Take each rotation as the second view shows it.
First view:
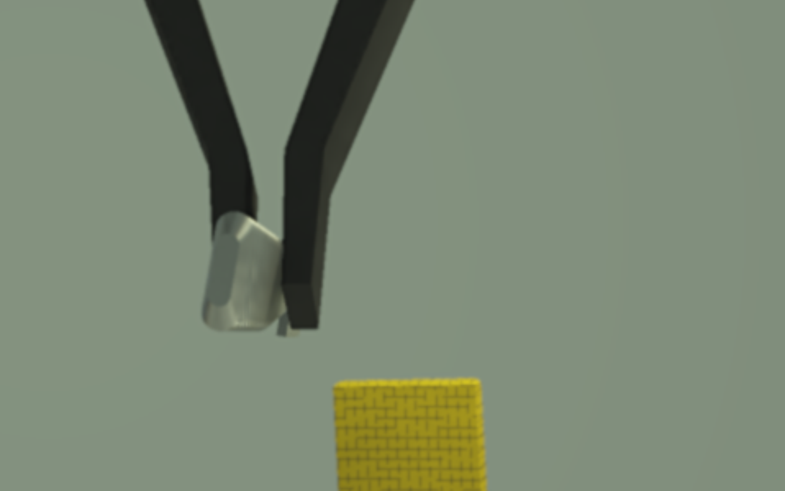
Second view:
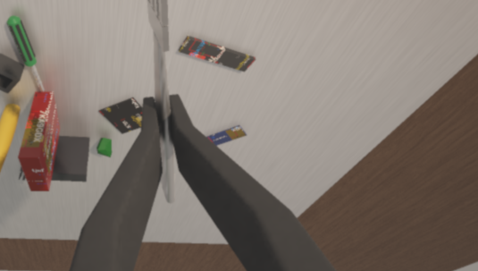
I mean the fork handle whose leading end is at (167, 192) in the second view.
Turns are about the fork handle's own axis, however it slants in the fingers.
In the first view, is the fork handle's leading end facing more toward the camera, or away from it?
Toward

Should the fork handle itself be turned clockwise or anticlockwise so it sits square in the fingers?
Clockwise
